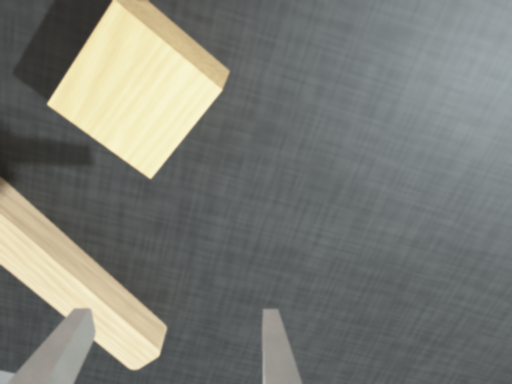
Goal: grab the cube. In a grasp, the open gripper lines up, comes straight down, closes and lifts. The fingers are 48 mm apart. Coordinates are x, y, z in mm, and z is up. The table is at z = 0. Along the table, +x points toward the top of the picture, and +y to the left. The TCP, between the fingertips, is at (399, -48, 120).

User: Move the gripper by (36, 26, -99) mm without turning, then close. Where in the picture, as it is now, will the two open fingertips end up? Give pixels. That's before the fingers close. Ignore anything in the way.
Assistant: (101, 112) and (204, 112)

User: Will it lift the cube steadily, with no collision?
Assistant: No.
